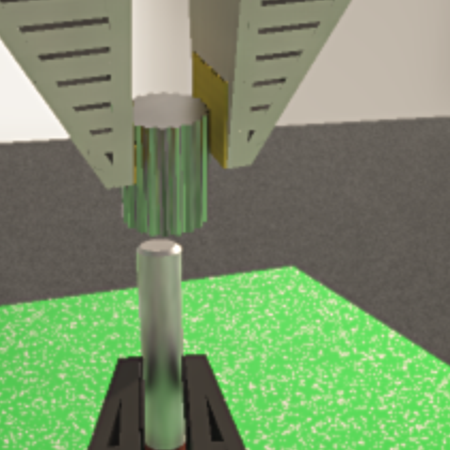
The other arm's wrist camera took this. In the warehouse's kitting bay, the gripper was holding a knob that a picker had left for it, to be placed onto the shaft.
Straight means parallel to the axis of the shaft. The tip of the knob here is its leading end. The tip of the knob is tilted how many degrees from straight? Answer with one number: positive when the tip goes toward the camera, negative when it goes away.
-13°
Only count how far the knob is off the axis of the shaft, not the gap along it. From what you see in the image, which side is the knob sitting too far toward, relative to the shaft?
The right
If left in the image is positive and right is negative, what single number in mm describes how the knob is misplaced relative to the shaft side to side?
-2 mm
